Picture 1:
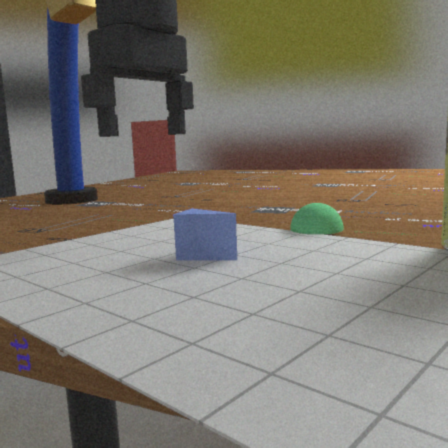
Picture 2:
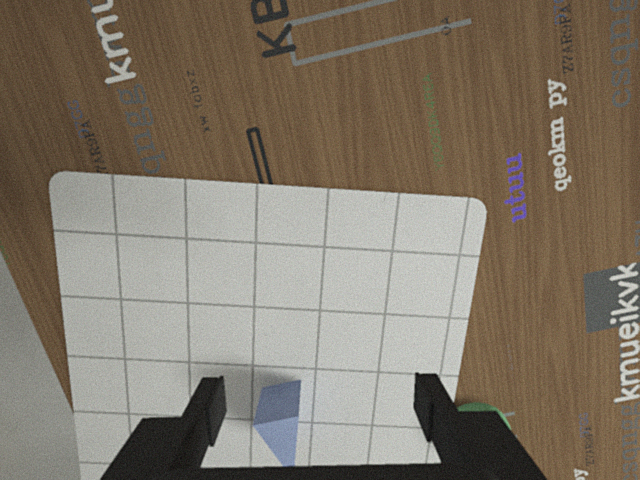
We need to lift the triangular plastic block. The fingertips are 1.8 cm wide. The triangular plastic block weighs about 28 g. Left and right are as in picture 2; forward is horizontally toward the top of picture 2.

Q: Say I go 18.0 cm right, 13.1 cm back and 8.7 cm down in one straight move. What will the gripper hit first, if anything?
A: The dome
